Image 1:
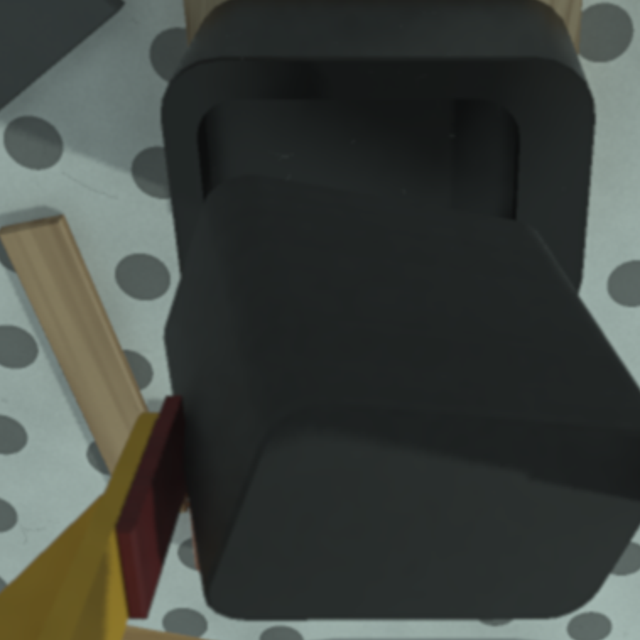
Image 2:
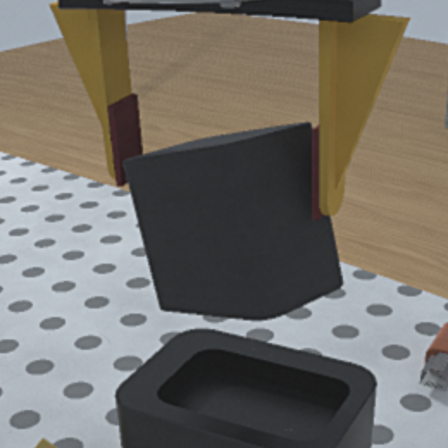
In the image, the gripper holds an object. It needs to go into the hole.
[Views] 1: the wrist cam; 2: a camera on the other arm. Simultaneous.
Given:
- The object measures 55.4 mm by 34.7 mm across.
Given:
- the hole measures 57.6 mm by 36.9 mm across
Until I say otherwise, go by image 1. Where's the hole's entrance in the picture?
(360,193)

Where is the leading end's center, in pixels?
(357,290)

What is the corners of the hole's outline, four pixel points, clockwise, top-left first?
(192,99), (522,99), (513,279), (211,280)

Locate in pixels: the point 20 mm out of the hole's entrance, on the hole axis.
(354,247)

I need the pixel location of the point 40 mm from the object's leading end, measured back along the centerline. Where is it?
(432,478)

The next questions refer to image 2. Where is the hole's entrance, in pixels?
(253,390)

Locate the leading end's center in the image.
(248,297)

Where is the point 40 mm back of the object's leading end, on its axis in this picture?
(219,168)

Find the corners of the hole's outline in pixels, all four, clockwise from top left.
(147,398), (203,344), (357,383), (313,445)

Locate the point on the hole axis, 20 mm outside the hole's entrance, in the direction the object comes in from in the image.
(253,337)

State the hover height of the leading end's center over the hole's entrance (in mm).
33.8 mm

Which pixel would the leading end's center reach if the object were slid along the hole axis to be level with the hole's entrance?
(250,390)

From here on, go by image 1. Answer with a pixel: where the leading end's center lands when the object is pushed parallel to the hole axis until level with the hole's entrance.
(366,192)

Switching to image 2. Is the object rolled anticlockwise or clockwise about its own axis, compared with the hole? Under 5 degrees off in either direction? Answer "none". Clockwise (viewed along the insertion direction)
clockwise

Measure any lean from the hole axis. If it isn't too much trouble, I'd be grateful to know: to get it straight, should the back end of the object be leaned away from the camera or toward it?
Toward

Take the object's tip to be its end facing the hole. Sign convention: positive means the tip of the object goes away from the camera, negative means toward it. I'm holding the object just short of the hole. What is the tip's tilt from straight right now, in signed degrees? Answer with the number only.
-13

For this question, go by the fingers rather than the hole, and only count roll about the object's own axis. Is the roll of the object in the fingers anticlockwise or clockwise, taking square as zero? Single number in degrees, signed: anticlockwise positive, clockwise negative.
-22

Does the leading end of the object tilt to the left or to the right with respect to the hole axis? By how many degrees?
right, 12 degrees

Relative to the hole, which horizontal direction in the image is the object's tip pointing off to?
Right
